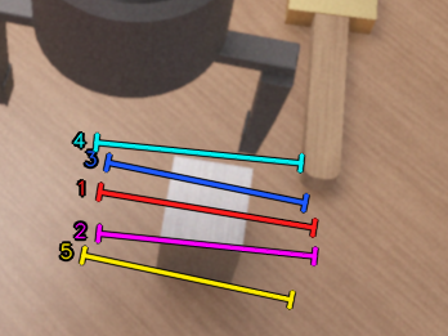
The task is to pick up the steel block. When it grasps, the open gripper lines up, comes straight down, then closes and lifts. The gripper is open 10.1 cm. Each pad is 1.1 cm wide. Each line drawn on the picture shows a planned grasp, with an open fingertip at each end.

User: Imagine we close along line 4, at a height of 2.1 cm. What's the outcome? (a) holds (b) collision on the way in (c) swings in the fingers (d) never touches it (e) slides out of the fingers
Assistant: d
